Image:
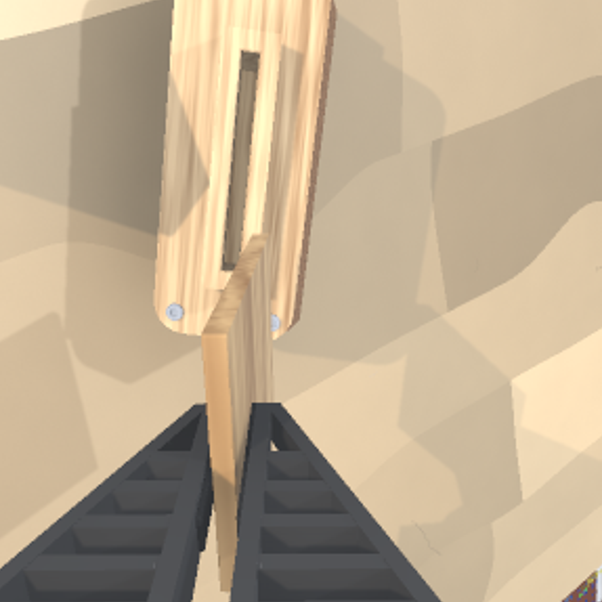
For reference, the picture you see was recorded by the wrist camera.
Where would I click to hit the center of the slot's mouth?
(239, 166)

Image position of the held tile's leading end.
(264, 334)

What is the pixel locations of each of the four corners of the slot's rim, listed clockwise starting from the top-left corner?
(241, 50), (260, 53), (238, 272), (221, 270)

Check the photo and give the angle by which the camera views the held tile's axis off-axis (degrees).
22

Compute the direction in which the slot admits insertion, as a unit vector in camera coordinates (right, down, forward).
[-0.09, -0.27, 0.96]

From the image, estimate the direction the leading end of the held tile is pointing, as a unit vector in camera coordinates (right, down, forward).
[0.05, -0.45, 0.89]

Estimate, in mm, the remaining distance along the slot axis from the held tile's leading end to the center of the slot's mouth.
Unclear when looking along the axis: about 0 to 10 mm. A side view would help.

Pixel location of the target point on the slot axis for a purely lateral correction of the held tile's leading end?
(239, 164)

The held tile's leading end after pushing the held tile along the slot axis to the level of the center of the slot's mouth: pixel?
(263, 330)

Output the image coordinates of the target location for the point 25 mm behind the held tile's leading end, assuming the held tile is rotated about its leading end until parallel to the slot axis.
(267, 356)

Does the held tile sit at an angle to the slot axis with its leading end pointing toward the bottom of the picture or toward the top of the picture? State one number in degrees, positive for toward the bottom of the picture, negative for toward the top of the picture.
-11

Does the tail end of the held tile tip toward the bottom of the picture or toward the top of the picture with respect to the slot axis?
down

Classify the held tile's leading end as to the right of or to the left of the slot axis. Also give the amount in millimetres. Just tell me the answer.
4.9 mm right

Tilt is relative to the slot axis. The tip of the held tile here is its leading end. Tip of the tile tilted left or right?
Right

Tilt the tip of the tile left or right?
Left

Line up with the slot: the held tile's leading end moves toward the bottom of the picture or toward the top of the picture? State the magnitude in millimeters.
39.3 mm up

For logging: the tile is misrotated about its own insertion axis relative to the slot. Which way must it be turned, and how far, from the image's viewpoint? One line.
clockwise 7 degrees

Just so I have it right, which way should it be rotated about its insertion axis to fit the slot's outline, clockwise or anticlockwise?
Clockwise
